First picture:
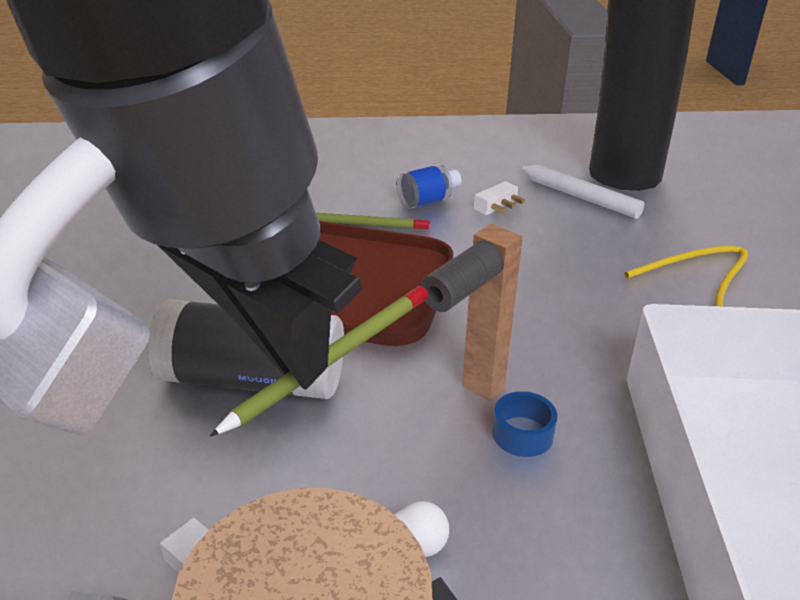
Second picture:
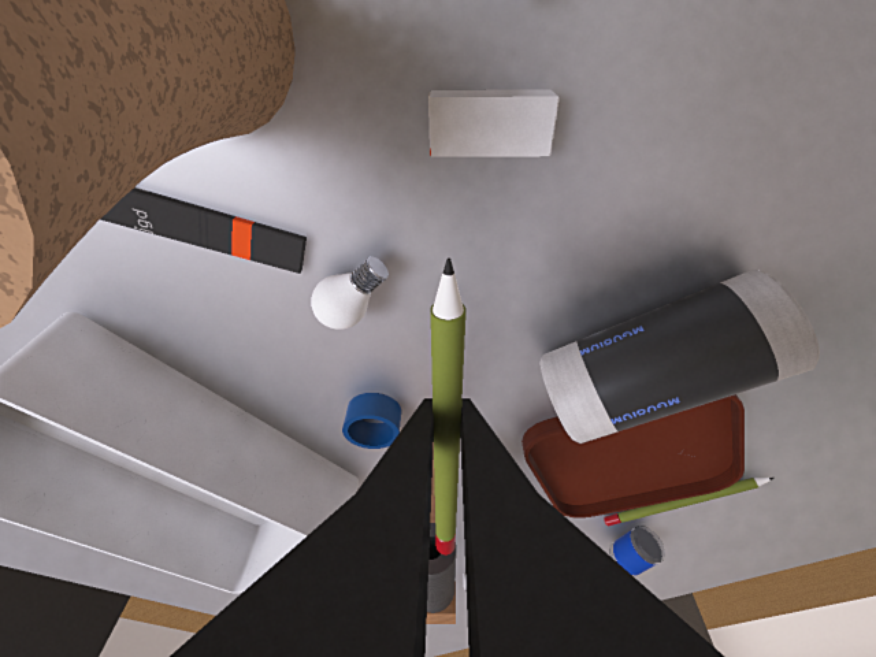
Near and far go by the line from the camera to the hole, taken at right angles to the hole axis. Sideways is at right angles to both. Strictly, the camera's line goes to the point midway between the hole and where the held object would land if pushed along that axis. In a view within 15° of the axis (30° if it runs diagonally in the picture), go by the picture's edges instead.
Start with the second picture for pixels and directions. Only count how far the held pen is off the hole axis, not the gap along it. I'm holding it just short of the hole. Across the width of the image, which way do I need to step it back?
To the left.

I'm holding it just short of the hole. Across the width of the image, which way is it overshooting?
To the right.

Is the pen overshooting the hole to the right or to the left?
right
